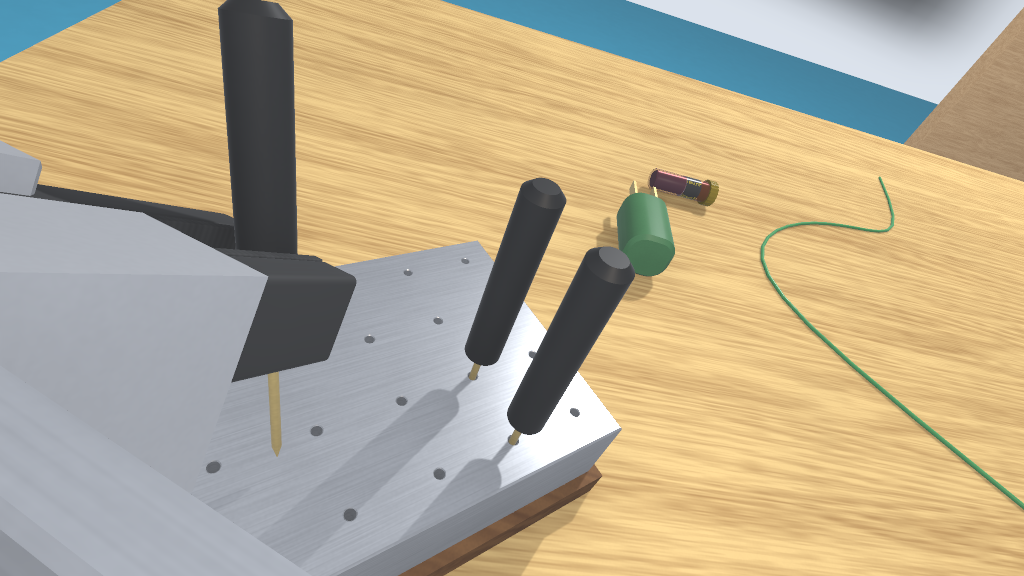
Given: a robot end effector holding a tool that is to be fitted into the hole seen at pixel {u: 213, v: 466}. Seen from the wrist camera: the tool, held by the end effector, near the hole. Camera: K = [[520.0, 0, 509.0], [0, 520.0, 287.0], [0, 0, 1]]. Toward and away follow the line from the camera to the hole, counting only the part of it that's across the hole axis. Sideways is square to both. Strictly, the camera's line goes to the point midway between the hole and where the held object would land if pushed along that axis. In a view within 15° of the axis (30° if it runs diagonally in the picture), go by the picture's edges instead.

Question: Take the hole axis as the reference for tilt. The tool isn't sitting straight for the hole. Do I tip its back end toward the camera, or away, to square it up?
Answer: Toward
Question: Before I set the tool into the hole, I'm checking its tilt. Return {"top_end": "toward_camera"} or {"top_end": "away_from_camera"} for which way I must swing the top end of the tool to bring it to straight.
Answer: {"top_end": "toward_camera"}
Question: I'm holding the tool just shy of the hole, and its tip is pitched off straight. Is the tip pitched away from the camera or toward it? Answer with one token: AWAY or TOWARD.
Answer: TOWARD
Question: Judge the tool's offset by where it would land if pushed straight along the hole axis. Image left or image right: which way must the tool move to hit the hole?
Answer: Image left
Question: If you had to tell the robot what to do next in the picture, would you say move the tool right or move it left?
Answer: I'd say move it left.
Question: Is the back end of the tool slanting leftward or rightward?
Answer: It slants rightward.
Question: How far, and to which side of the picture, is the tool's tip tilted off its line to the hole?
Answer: 1.6° to the left
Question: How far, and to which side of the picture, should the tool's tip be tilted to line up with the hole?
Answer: 1.6° to the right
